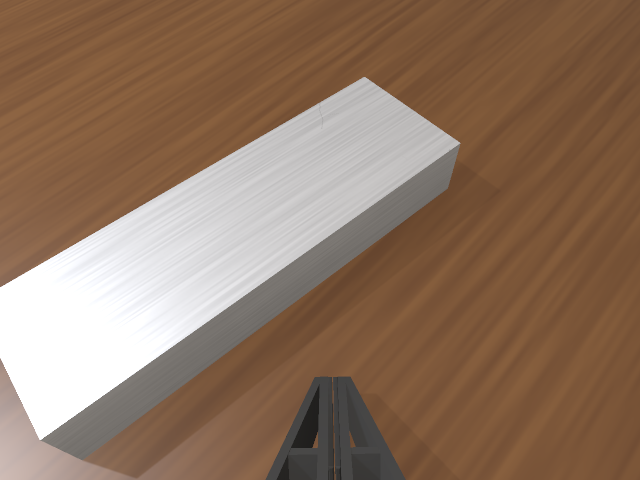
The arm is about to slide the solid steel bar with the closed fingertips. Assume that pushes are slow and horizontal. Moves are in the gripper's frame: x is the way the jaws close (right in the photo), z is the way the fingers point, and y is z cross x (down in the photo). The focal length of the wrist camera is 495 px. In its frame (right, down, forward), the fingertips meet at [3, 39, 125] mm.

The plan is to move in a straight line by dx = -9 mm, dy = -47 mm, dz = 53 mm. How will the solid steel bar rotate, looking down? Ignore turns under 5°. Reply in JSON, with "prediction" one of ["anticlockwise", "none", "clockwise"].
{"prediction": "anticlockwise"}

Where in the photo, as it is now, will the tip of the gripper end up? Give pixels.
[302, 183]

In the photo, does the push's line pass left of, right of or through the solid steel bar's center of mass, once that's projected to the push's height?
Right of it
